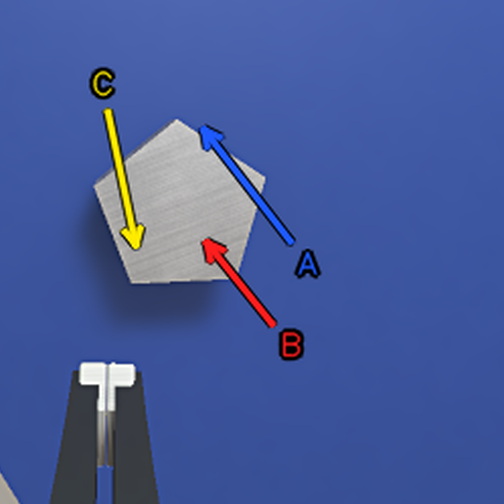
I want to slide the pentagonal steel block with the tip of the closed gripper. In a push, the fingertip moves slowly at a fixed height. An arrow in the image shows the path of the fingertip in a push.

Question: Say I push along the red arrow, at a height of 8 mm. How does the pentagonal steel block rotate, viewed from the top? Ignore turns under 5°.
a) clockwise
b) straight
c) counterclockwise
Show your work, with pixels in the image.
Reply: The push goes from (272, 324) to (206, 242).
In the image, it goes mostly up.
The center of mass is at (176, 205).
The push's line passes through the center of mass.
Pushing up, through the center of mass, slides it with almost no turn.
Answer: b
